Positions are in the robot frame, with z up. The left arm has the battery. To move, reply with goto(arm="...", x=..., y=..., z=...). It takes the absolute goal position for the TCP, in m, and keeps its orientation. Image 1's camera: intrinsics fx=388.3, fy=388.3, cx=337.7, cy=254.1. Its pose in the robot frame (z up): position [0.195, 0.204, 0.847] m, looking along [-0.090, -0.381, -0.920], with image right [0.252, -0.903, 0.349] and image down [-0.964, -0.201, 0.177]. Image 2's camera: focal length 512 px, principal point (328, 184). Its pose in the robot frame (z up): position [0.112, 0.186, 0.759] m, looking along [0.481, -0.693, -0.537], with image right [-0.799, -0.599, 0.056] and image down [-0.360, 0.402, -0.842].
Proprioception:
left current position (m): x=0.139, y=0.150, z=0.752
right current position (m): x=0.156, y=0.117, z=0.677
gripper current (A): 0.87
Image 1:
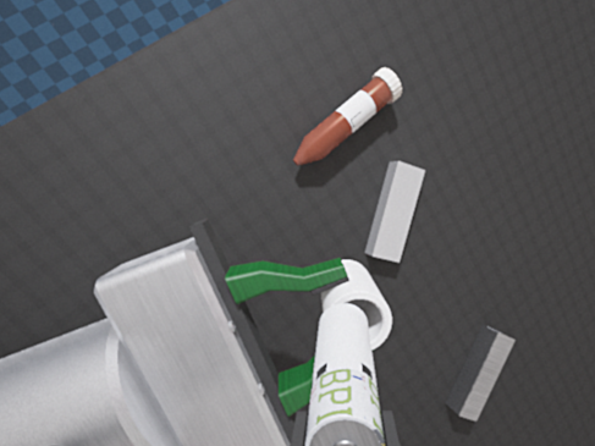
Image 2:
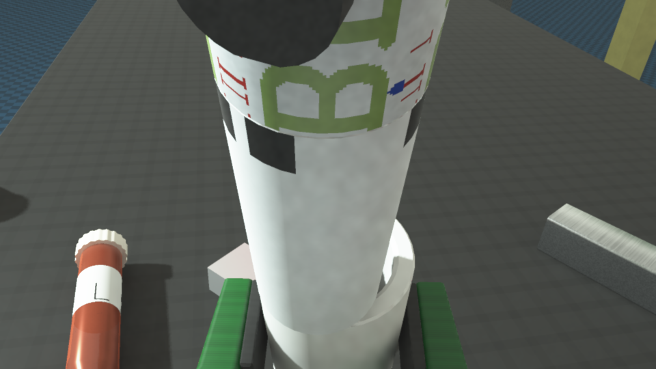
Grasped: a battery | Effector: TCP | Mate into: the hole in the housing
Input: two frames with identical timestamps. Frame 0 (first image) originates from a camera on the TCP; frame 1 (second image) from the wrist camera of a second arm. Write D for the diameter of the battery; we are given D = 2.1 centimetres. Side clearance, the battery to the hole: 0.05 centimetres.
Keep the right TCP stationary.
goto(arm="right", x=0.156, y=0.117, z=0.677)
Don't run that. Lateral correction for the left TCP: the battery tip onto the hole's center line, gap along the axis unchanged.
goto(arm="left", x=0.141, y=0.143, z=0.754)
